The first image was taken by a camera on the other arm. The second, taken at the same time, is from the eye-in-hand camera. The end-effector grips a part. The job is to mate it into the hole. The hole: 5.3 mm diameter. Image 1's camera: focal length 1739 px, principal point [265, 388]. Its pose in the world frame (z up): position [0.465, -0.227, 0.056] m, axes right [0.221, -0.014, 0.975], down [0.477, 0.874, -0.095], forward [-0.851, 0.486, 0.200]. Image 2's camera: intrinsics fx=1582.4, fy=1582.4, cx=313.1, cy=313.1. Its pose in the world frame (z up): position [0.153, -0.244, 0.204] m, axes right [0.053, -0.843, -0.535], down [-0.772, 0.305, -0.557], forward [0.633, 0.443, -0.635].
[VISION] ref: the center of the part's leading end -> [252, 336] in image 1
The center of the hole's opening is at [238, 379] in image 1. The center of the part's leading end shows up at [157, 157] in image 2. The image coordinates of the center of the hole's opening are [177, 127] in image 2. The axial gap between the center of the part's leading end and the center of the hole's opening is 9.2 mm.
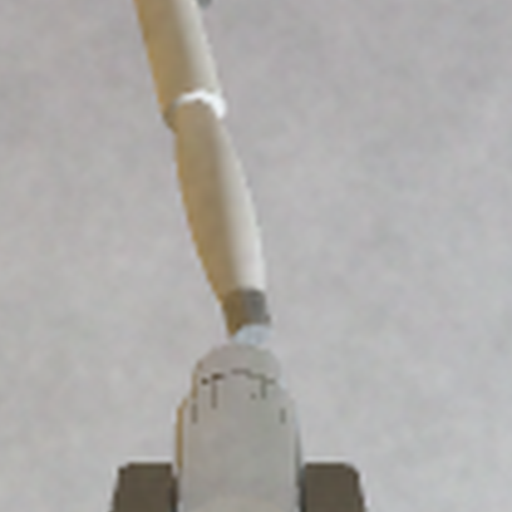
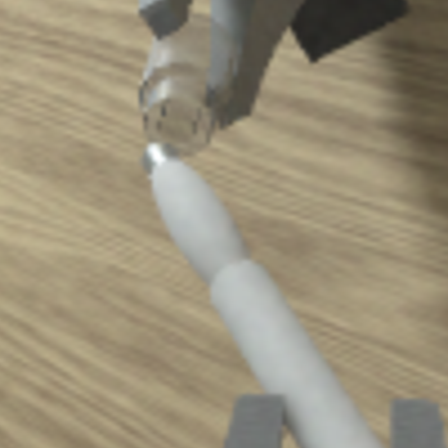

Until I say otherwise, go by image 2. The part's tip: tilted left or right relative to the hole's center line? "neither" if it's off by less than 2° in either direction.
Left
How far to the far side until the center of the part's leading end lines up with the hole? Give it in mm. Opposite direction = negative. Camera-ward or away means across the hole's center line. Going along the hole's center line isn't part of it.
0.3
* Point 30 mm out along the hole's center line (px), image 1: [239, 225]
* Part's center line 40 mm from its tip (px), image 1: [181, 64]
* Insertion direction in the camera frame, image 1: [0.01, 0.61, -0.79]
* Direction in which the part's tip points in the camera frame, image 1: [0.22, 0.83, -0.51]
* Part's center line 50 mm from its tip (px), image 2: [295, 375]
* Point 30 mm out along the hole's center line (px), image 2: [152, 248]
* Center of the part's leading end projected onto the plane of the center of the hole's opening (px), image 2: [165, 122]
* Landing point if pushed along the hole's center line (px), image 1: [252, 388]
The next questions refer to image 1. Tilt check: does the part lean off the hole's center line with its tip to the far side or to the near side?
Far side
